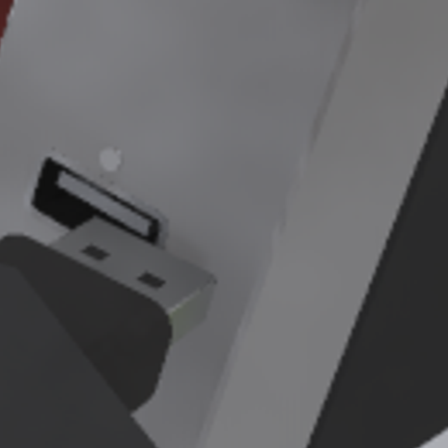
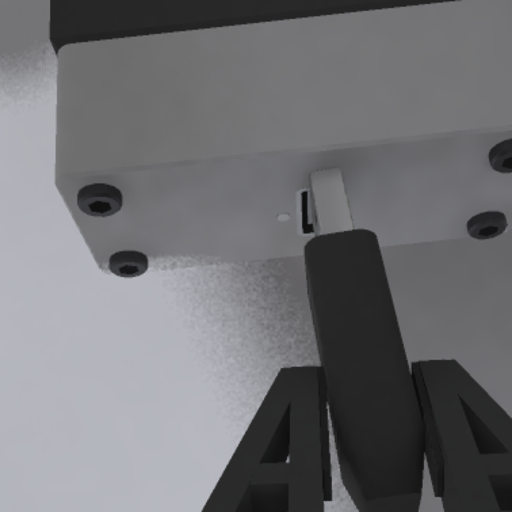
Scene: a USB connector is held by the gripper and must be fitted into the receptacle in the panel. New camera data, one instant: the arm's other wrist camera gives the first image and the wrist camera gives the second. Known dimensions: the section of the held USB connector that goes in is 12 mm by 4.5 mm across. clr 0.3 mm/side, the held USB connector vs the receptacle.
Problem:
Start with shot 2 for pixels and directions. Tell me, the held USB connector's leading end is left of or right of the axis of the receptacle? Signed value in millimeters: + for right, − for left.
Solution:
+1.4
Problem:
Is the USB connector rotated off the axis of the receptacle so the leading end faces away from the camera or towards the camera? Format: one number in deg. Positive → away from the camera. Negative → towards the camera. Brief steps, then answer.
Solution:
If it were straight, the USB connector would be seen about 58° from end-on
It's seen about 52° from end-on
Its back end leans 58 - 52 = 6° towards the camera, so its leading end points away from the camera
=> +6
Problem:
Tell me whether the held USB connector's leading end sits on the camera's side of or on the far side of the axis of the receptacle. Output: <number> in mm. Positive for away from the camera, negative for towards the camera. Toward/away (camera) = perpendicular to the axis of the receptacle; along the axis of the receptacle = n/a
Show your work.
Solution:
Shot 2: leading end at (325, 195), receptacle at (318, 211)
Shot 1: leading end at (149, 268), receptacle at (94, 213)
Let g be the gap along the axis, d the offset away from shot 2's camera, and s the offset to the right in shot 2
s ≈ 1.4 mm
In shot 2 it looks -2.2 mm out along the axis: 0.86 g + 0.51 d = -2.2
In shot 1 it looks 5.8 mm across the axis (down is positive): -0.65 d + 0.76 s = 5.8
Solving: g = 1.8 mm, d = -7.3 mm
=> -7.3
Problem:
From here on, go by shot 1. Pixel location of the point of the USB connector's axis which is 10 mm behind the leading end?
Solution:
(90, 308)
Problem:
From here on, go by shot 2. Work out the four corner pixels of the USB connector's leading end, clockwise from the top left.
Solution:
(308, 170), (340, 165), (341, 217), (312, 222)
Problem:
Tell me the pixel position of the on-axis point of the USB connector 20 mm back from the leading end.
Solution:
(351, 314)
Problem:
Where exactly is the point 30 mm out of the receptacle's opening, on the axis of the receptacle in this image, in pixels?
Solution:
(344, 399)
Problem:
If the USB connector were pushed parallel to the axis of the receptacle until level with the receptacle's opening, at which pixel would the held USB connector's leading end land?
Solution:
(324, 184)
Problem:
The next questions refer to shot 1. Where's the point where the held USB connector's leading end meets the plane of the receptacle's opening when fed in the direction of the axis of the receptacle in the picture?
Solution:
(161, 263)
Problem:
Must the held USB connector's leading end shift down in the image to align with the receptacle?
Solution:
no
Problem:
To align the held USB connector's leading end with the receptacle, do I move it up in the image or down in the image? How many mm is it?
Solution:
5.9 mm up
